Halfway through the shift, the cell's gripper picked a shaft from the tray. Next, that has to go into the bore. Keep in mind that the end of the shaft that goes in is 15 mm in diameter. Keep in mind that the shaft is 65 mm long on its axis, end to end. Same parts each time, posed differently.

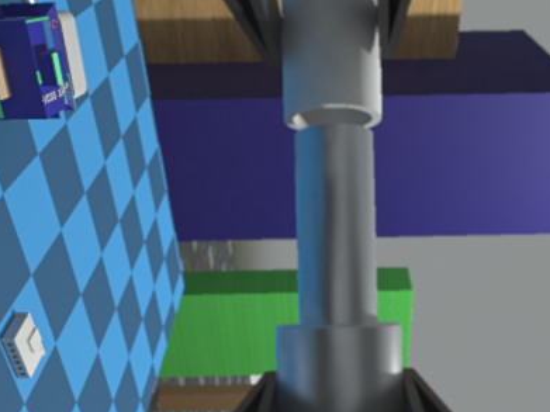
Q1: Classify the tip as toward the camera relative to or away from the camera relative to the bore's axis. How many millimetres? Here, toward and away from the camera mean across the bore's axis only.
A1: 0 mm

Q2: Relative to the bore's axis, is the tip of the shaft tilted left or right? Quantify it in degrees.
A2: 0 deg

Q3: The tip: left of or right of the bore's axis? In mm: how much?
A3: 0 mm
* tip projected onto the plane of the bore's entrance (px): (333, 119)

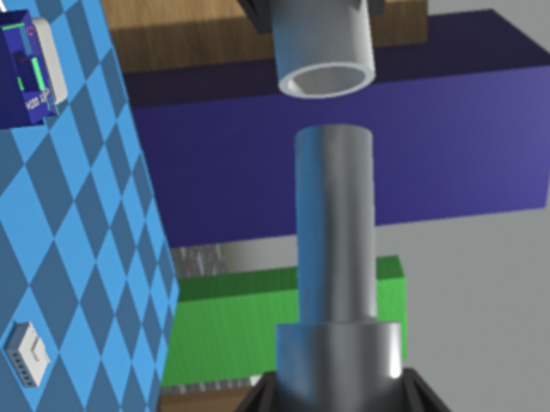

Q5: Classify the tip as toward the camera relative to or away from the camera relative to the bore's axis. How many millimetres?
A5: 0 mm

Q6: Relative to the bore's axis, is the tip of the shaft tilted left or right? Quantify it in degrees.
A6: right, 5 deg

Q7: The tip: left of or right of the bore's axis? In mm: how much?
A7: 0 mm
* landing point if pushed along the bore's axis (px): (326, 81)

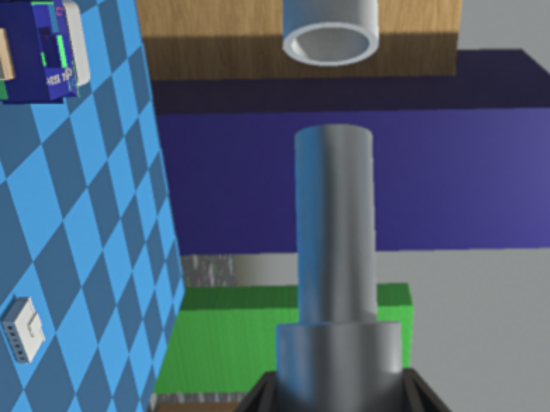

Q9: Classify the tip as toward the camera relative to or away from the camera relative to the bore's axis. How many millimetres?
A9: 0 mm

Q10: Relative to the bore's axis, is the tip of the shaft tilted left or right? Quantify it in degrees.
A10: 0 deg

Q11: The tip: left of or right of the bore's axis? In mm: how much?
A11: 0 mm
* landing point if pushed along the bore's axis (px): (330, 45)

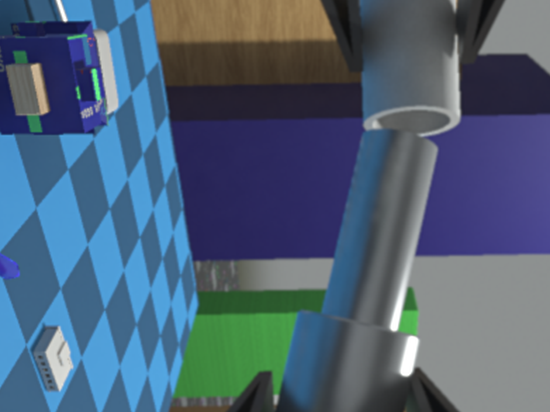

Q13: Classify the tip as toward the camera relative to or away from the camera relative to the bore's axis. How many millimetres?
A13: 0 mm

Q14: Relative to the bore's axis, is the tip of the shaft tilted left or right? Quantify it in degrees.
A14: right, 14 deg

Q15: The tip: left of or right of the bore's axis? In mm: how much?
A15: left, 2 mm
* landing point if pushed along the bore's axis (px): (399, 123)
